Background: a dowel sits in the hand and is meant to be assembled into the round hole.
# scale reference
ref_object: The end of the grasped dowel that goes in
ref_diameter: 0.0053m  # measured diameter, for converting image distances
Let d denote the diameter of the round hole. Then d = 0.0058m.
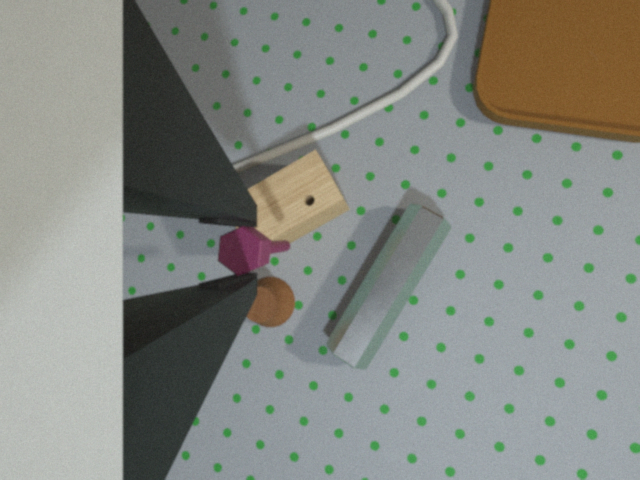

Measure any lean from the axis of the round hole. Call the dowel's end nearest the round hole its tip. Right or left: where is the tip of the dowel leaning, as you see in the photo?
left

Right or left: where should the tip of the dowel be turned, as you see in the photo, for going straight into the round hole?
right

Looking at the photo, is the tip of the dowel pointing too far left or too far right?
It's pointing too far left.

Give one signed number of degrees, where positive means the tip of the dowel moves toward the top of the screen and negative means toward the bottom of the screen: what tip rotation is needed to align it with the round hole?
-5

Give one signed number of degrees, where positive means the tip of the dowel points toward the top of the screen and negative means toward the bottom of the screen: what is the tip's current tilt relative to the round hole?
5

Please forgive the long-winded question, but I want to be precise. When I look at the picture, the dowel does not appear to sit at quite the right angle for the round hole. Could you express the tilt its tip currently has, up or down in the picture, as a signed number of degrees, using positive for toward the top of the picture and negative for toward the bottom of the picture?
+5°

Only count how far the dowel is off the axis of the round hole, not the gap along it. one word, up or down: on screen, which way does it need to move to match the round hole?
up

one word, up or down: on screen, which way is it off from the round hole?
down

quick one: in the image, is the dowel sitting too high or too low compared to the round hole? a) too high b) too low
b

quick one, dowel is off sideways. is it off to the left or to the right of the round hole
to the left
